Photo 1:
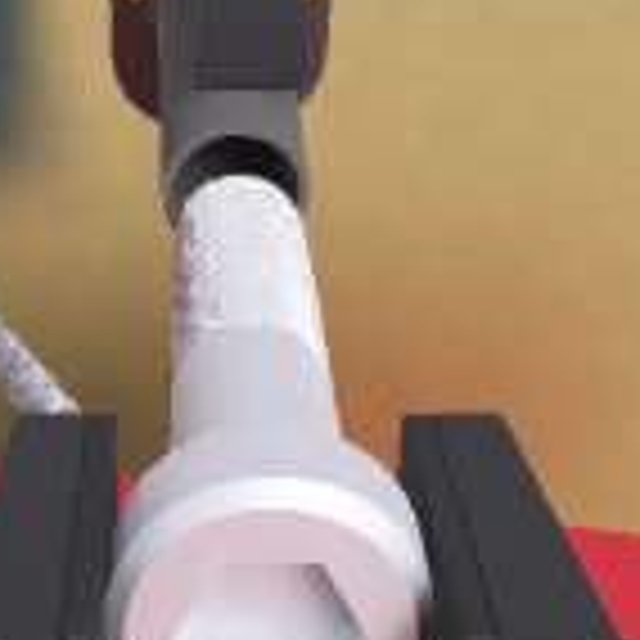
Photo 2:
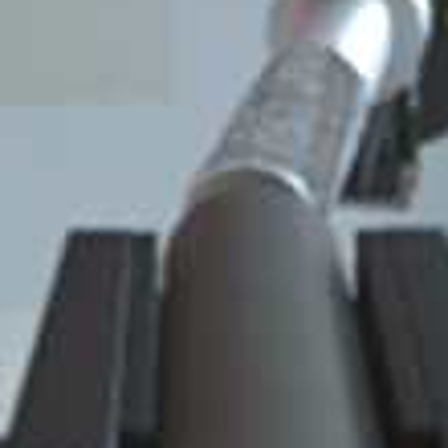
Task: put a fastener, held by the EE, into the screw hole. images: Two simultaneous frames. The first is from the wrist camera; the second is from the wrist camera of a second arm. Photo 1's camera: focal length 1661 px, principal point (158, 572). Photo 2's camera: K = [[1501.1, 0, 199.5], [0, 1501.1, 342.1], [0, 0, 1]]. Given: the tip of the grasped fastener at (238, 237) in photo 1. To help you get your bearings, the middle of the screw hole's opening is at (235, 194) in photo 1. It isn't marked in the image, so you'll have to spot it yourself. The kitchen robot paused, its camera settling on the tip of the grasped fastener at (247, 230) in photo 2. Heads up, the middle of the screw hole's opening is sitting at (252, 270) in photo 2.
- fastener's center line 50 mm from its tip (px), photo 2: (314, 93)
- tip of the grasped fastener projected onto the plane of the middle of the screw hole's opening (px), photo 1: (235, 194)
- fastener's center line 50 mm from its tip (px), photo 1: (252, 404)
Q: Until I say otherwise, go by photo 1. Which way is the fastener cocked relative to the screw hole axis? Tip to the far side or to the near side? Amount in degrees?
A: far side, 13°
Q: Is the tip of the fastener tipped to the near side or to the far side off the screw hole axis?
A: far side
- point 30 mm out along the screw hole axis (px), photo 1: (246, 328)
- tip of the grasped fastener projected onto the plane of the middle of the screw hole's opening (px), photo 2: (251, 270)
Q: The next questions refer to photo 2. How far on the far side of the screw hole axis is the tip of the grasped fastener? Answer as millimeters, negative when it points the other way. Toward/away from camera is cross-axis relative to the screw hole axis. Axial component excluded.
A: 0.0
